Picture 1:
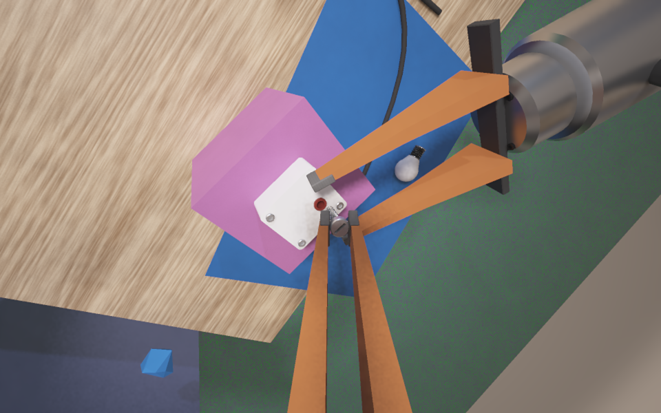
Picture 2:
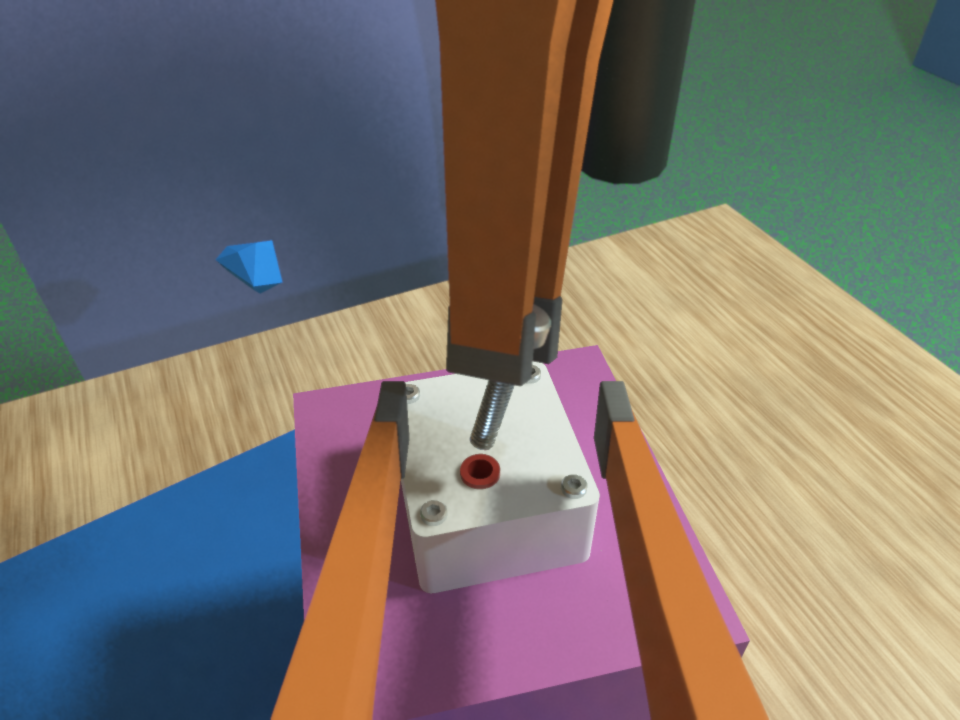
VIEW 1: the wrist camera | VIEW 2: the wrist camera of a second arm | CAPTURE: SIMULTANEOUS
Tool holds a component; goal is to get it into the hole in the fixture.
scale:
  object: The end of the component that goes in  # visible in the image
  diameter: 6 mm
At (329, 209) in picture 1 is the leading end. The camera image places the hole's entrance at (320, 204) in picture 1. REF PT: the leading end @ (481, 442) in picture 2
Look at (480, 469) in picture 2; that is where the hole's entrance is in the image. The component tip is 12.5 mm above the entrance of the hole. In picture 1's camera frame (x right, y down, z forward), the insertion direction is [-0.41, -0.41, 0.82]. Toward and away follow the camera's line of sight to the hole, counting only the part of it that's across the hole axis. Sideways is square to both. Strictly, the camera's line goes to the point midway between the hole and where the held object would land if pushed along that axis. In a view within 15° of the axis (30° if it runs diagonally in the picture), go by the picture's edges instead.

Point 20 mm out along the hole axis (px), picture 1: (331, 217)
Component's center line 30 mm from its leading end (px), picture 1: (338, 225)
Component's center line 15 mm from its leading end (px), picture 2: (498, 391)
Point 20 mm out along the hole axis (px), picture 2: (479, 412)
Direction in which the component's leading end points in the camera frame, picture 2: [-0.25, 0.79, 0.55]
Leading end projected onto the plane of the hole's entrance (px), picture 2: (481, 476)
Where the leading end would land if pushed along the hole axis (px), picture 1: (322, 202)
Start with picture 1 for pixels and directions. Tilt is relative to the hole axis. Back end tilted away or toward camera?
toward
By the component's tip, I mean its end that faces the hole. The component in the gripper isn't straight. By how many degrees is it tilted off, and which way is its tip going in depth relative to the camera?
17°, tip away from the camera
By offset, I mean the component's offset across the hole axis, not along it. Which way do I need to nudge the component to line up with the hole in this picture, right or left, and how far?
Left, 2.3 mm
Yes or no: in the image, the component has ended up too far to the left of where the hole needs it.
No
